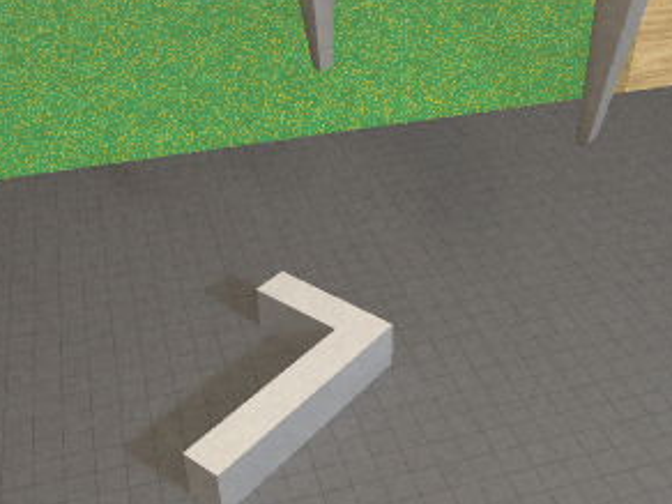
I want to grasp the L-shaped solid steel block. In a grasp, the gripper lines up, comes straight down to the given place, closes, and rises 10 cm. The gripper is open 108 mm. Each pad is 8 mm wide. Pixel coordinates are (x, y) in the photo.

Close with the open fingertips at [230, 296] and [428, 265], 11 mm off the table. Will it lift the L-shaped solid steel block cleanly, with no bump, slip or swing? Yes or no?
No
